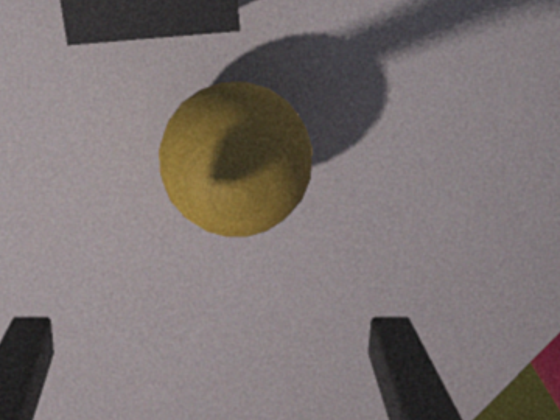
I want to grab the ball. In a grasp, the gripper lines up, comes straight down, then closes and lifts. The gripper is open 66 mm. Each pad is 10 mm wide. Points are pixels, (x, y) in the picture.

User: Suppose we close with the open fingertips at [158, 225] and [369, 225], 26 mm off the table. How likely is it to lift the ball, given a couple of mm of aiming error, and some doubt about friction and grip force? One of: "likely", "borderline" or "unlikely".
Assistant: unlikely
